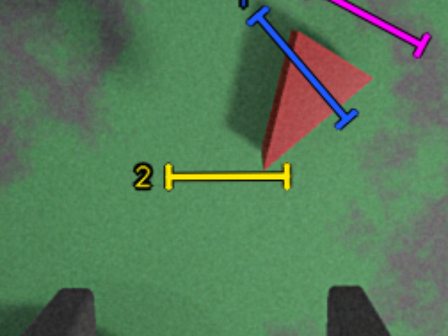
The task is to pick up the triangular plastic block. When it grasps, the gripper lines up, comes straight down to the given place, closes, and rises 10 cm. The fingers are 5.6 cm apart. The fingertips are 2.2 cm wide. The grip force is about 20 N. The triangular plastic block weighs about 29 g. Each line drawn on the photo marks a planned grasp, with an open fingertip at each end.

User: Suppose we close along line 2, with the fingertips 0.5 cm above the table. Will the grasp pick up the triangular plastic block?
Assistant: No
